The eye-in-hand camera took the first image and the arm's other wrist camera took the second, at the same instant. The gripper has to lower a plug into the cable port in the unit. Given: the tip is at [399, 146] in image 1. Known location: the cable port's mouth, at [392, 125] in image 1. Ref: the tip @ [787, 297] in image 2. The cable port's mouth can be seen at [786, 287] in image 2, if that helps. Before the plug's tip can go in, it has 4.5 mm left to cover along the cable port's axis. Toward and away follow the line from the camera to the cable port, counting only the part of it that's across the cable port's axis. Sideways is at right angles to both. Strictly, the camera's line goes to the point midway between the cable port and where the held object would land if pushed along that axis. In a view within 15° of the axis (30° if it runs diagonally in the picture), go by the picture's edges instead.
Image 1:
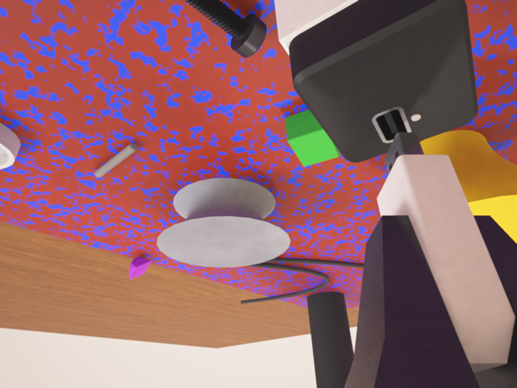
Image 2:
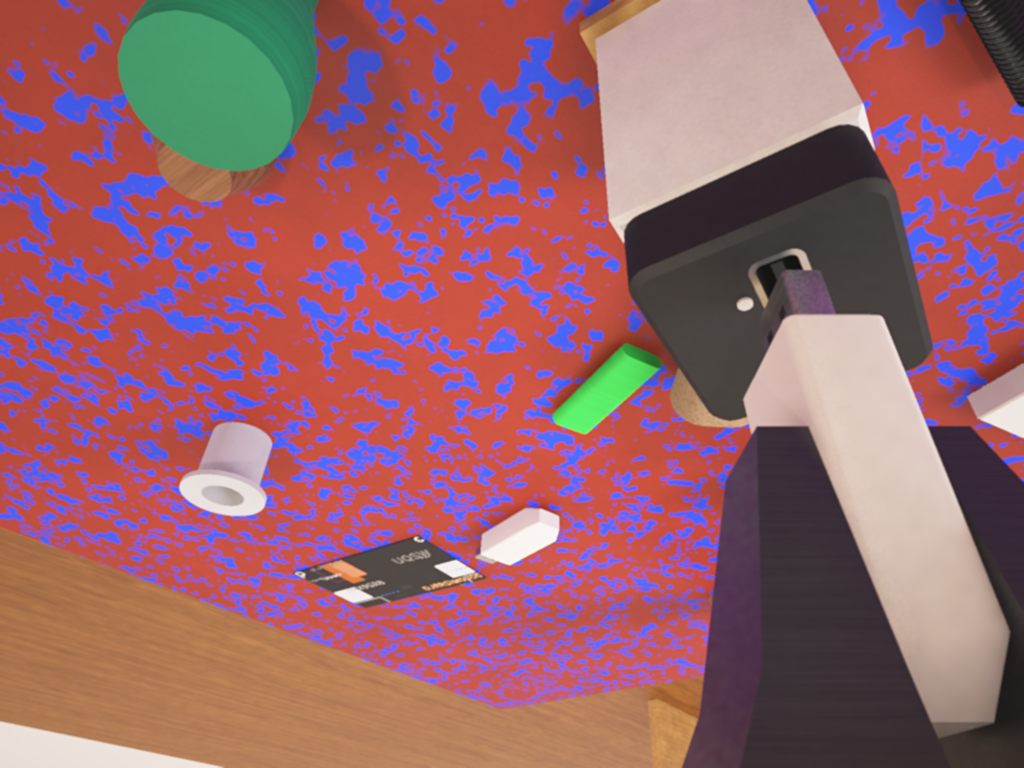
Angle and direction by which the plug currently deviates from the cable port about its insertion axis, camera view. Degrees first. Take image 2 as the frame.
32.6° clockwise

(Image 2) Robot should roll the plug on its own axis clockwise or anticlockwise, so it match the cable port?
anticlockwise
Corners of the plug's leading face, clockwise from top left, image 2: [781, 268], [822, 268], [793, 324], [756, 324]
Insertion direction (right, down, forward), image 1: [-0.04, -0.86, 0.51]
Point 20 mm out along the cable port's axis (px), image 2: [824, 410]
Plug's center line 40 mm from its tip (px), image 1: [452, 316]
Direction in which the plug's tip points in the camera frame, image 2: [0.00, -0.82, 0.57]
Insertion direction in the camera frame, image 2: [0.04, -0.78, 0.63]
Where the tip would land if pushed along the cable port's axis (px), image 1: [395, 132]
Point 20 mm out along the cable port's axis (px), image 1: [414, 197]

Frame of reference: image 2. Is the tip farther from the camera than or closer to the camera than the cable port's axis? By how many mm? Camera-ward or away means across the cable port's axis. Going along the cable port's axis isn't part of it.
Closer, 3 mm
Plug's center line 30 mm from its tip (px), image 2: [857, 526]
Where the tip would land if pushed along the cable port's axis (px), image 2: [780, 273]

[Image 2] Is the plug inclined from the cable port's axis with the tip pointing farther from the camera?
No

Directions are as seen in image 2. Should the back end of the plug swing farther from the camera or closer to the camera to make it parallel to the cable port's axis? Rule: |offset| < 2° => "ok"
Closer
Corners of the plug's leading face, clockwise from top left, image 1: [396, 131], [417, 131], [402, 160], [383, 160]

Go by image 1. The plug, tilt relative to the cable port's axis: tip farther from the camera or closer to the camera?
Farther
